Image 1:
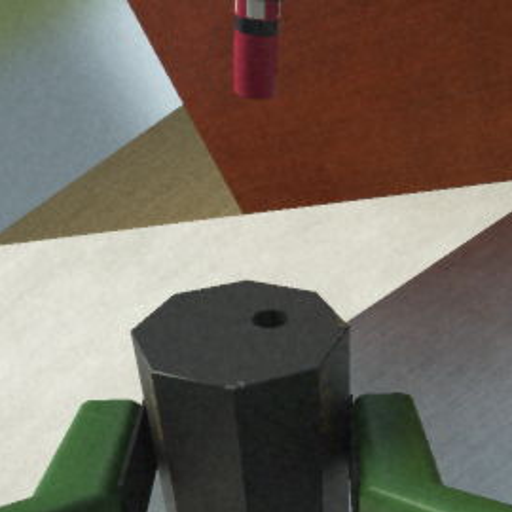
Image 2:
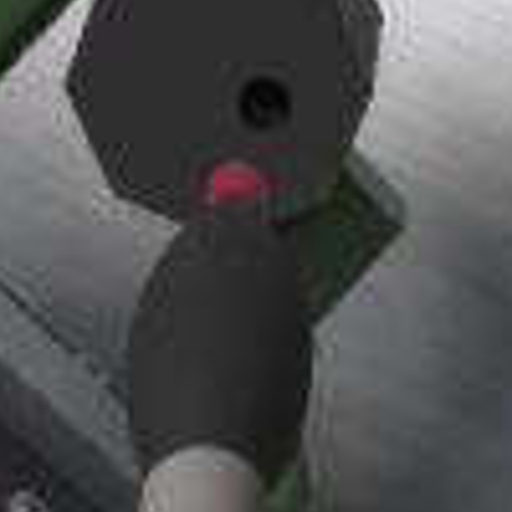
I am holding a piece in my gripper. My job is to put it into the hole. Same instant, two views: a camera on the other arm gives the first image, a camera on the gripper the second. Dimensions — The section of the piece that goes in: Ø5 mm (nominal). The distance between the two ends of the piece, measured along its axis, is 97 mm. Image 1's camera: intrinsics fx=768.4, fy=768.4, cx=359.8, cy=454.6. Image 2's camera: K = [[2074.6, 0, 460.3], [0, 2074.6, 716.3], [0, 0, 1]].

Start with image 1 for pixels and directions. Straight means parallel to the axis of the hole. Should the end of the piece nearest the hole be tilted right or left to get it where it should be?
right
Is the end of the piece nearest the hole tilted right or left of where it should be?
left
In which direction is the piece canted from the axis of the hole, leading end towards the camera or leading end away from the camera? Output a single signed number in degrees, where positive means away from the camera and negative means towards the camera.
3
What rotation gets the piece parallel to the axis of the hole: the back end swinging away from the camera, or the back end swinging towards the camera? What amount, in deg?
away, 3°
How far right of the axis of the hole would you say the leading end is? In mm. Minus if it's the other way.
0.0
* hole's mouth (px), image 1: (270, 318)
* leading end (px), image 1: (254, 93)
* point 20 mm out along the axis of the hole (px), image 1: (260, 179)
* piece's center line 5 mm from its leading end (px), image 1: (256, 47)
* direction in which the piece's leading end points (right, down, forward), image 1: [-0.13, 0.75, 0.65]
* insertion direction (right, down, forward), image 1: [-0.01, 0.78, 0.62]
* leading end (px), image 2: (238, 188)
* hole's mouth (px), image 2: (264, 104)
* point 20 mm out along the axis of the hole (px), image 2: (247, 158)
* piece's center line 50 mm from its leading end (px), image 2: (208, 476)
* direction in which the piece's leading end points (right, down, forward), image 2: [-0.05, -0.59, 0.80]
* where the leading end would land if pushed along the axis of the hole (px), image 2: (265, 103)
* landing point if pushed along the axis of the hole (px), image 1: (270, 318)
